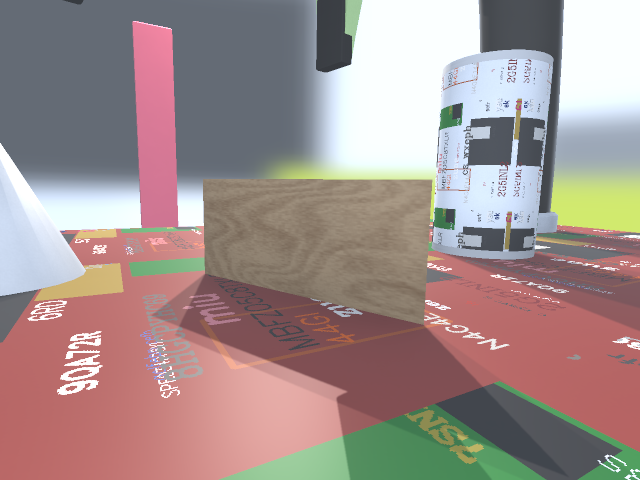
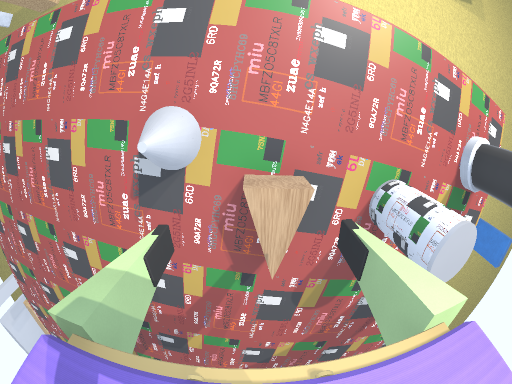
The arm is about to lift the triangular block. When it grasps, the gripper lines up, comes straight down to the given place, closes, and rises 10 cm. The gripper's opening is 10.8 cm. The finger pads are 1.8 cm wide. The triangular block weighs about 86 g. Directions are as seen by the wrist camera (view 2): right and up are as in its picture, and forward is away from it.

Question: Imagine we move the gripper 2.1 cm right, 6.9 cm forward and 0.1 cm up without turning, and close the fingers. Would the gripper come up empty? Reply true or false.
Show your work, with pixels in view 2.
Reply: Open fingertips: [220, 222] and [333, 218]
Their height above the table: 4.0 cm
Way in: clear.
The fingers overlap it by 0.5 cm from their tips.
Width at the pads: 4.7 cm
Once gripped, the pads press on it about 15° from head-on.
Weight: about 86 g
Center of mass: [274, 213], 0.1 cm horizontally from the middle of where it's gripped
The pads can hold that.
Answer: false

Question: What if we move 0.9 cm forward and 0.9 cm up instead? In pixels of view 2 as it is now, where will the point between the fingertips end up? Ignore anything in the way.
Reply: [255, 222]

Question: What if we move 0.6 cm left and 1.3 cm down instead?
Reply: [245, 257]
